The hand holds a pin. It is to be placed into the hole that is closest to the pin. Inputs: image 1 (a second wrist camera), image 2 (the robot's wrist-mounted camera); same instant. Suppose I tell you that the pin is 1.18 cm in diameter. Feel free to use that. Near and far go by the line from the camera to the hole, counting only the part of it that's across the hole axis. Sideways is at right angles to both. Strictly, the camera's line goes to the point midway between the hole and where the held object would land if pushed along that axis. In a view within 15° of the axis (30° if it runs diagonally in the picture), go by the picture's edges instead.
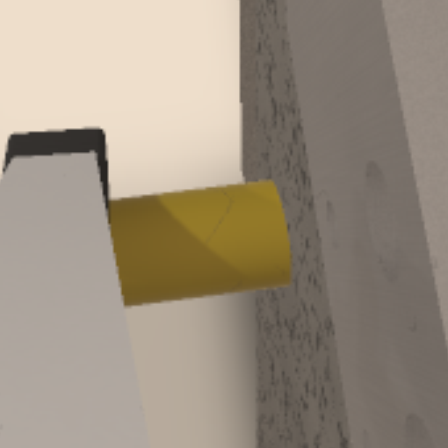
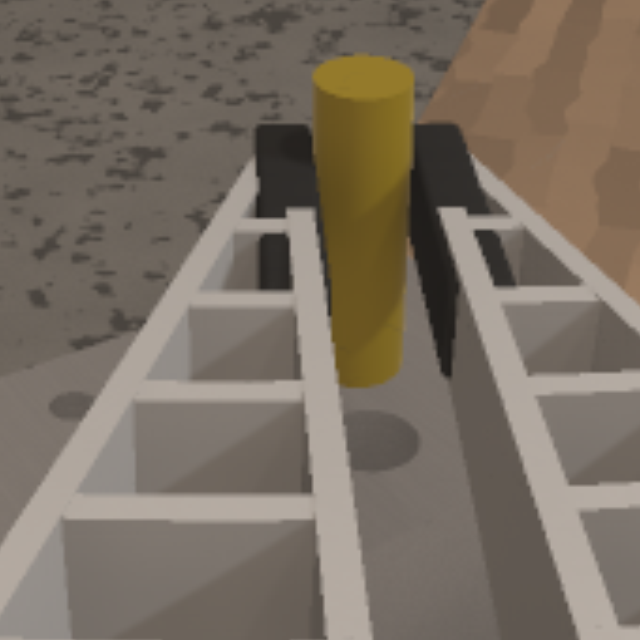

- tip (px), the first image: x=278, y=232
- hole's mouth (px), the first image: x=381, y=220
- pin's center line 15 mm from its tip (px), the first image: x=152, y=247
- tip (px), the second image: x=356, y=360
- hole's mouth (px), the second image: x=370, y=440
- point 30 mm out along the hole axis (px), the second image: x=380, y=246
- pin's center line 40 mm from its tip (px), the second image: x=363, y=83
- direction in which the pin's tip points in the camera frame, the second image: [0.02, 0.92, 0.39]
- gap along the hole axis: 11.4 mm
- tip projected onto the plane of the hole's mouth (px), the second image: x=353, y=428
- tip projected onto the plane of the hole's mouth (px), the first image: x=374, y=223

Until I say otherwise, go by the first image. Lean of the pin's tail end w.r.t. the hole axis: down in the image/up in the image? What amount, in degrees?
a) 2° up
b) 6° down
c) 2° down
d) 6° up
c

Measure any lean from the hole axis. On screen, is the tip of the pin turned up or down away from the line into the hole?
up

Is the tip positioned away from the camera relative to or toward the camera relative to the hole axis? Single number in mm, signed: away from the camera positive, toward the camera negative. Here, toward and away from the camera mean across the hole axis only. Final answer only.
3.3

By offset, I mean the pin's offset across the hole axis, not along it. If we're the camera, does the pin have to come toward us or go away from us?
toward us

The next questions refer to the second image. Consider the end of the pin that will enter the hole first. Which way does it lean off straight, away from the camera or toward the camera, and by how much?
Away from the camera, 2°

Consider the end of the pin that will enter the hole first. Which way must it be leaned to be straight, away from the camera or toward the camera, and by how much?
Toward the camera, 2°
